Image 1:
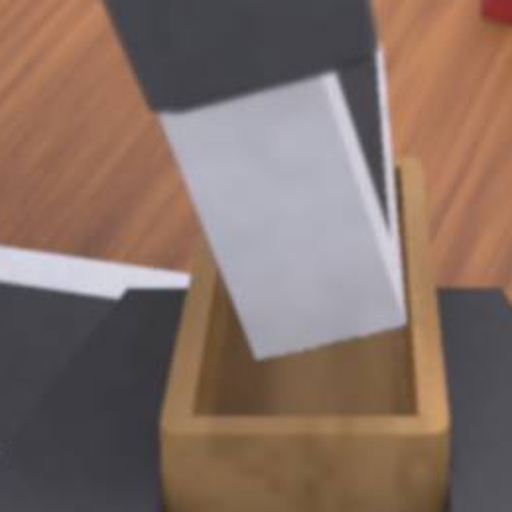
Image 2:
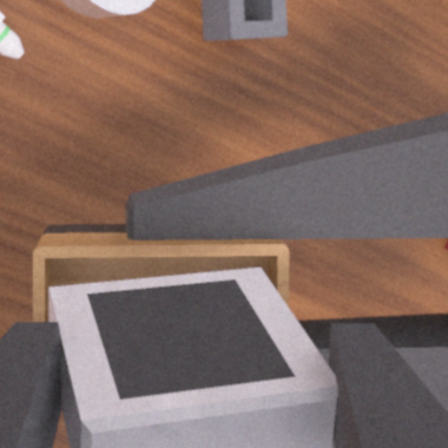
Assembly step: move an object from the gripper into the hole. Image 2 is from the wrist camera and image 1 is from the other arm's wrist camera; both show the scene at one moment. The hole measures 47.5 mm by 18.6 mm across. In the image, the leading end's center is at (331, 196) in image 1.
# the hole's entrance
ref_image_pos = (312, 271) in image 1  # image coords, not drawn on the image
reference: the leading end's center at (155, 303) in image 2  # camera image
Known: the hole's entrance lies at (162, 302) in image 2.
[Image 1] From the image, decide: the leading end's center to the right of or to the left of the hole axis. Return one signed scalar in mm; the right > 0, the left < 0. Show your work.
Leading end at (331, 196), hole at (312, 271)
Gap along the axis ≈ 7.1 mm
Pushed straight in, it lands at (331, 264)
Its miss has a component of 18.8 px to the right
Scale that way ≈ 10.31 px/mm
Offset = 18.8 / 10.31 = 1.8 mm
So: 1.8

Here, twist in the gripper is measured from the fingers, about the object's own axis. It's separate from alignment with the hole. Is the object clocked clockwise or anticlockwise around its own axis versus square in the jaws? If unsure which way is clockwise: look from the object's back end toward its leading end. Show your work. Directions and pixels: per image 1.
Across its leading end, its midline runs from (280, 209) to (382, 184)
Square in the fingers, that would run from (280, 211) to (382, 182)
So it's rolled about 3° clockwise
So: clockwise

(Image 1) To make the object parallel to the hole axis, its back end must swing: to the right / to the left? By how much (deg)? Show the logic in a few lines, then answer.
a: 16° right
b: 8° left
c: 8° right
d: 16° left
Leading end at (331, 196)
10 mm back along its center line: (302, 114)
If it were straight, that would be at (331, 99)
The difference has a component of 28.7 px to the left
At about 10.6 px/mm, that's 28.7 / 10.6 = 2.7 mm
Its back end leans asin(2.7 / 10) = 16° that way, so its leading end points to the right
So: a

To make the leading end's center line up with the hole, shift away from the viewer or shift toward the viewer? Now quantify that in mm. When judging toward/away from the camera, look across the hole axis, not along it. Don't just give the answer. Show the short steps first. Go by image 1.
Image 1: leading end at (331, 196), hole at (312, 271)
Image 2: leading end at (155, 303), hole at (162, 302)
Let g be the gap along the axis, d the offset away from image 1's camera, and s the offset to the right in image 1
s ≈ 1.8 mm
In image 1 it looks 6.9 mm out along the axis: 0.88 g + 0.48 d = 6.9
In image 2 it looks -1.3 mm across the axis (right is positive): -1.0 d + 0.08 s = -1.3
Solving: g = 7.1 mm, d = 1.4 mm
So: 1.4 mm toward

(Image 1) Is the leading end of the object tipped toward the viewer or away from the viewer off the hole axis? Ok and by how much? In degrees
12° away

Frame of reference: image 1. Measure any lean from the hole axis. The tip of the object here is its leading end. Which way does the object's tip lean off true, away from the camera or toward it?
Away
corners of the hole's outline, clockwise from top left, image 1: (234, 166), (401, 166), (419, 416), (191, 416)
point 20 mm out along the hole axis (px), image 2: (165, 332)
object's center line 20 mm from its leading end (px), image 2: (181, 362)
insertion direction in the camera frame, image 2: [-0.06, -0.01, 1.00]
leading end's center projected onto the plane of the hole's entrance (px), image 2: (154, 293)

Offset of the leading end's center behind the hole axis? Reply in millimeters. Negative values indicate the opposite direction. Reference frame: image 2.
-1.9
